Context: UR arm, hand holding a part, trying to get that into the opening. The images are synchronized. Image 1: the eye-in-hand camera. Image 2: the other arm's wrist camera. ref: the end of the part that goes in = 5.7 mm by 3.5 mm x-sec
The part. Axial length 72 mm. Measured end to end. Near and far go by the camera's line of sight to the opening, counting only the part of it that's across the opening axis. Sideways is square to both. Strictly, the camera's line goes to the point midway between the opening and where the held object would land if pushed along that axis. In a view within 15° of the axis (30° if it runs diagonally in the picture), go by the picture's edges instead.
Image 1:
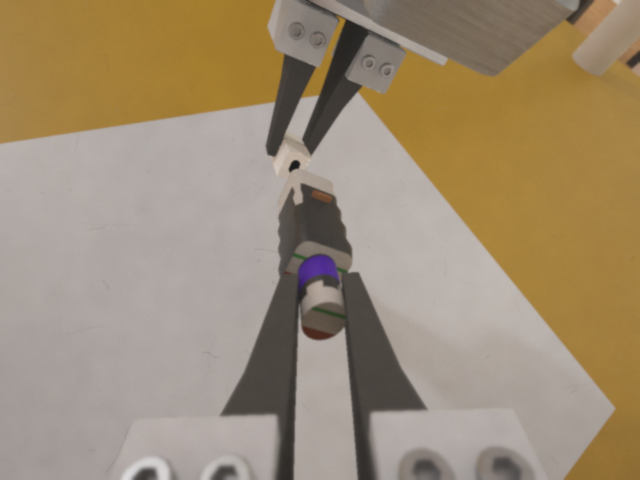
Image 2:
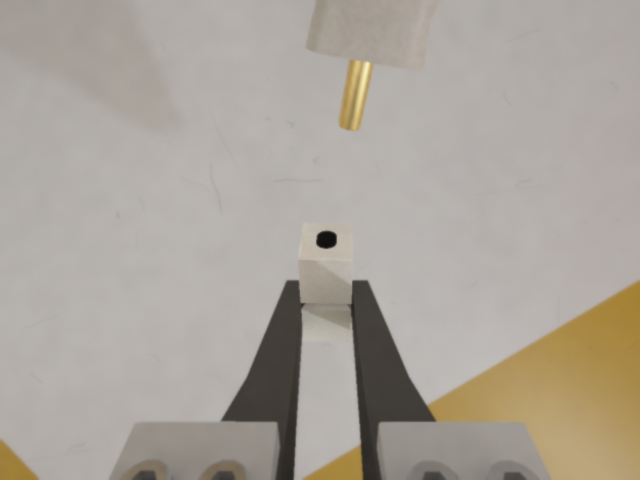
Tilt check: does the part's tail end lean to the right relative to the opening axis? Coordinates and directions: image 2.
Yes
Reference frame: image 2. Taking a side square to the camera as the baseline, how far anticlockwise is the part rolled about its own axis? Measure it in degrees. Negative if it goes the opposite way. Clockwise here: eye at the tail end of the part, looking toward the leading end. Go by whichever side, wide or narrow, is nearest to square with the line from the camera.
4
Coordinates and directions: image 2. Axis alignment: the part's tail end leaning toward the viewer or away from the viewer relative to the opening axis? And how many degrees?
1° toward
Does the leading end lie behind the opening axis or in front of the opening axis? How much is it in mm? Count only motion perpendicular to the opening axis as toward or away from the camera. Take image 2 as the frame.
5 mm in front
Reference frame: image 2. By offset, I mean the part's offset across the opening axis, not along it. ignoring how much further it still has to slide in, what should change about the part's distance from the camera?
make it farther
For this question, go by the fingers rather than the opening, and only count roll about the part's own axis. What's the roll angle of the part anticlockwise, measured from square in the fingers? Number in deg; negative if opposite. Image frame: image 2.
-26
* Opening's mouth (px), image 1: [294, 166]
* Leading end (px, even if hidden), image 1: [303, 182]
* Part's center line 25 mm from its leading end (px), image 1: [308, 215]
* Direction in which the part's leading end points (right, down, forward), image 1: [-0.10, -0.53, 0.85]
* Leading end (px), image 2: [349, 124]
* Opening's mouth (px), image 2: [326, 239]
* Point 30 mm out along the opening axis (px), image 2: [324, 88]
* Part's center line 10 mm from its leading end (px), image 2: [362, 56]
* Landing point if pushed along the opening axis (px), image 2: [346, 254]
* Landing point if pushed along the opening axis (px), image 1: [290, 153]
